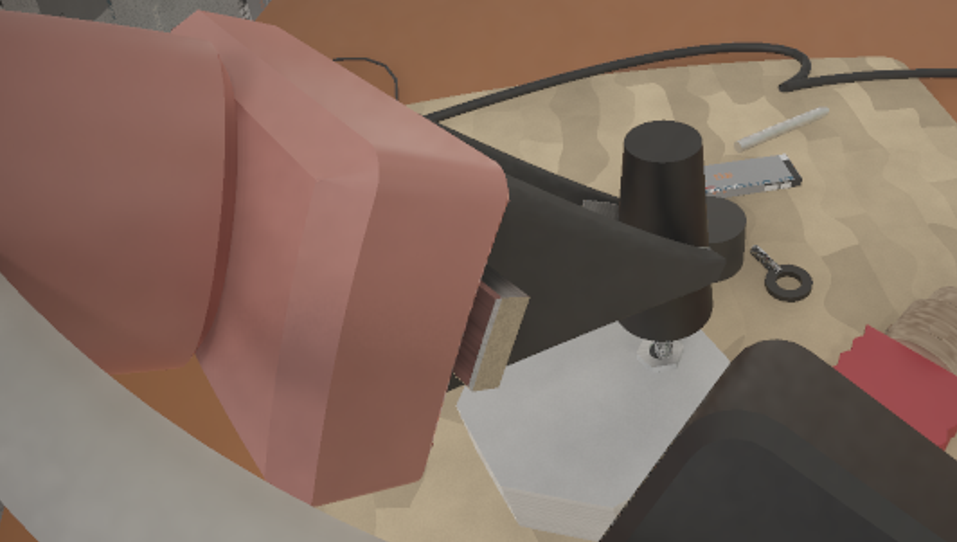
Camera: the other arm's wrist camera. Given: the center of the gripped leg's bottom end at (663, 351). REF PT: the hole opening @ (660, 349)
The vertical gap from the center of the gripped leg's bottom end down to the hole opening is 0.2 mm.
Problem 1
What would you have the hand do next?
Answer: Move the gripped leg 1.2 mm left and 1.1 mm to the far side. Then guide it straight in.
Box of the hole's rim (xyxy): [649, 341, 671, 358]
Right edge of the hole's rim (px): (671, 349)
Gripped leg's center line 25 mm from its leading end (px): (663, 297)
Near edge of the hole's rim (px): (660, 358)
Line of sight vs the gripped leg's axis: 40°
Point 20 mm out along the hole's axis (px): (657, 307)
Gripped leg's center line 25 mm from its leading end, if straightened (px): (661, 297)
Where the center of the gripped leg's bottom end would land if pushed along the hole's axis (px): (663, 352)
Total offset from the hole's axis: 1.6 mm
